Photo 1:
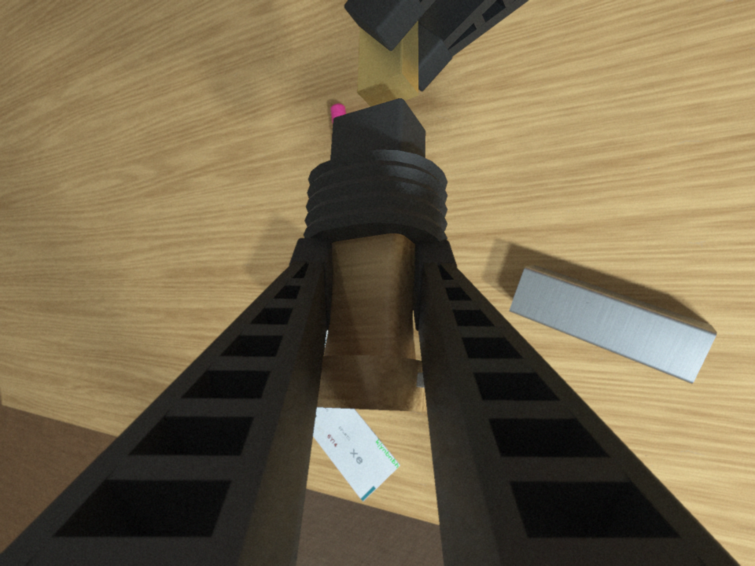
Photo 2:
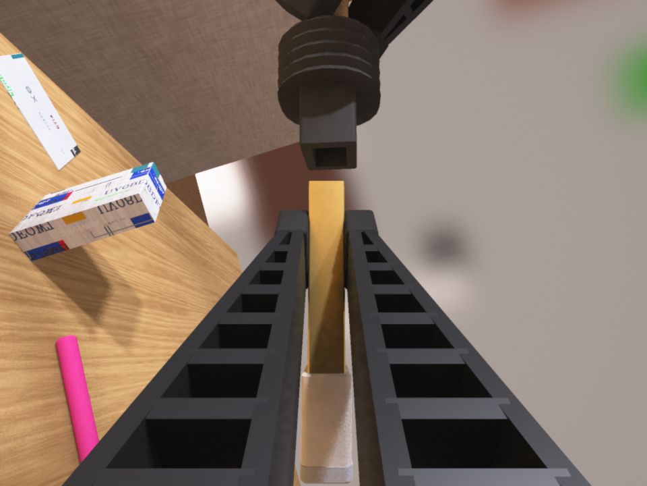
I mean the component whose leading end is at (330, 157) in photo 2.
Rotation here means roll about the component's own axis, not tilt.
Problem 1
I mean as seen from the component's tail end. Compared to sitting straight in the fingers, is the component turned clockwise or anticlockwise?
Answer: anticlockwise
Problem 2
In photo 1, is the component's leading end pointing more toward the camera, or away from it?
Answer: away
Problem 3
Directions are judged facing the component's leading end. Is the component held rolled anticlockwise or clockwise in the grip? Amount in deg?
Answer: clockwise, 28.3°
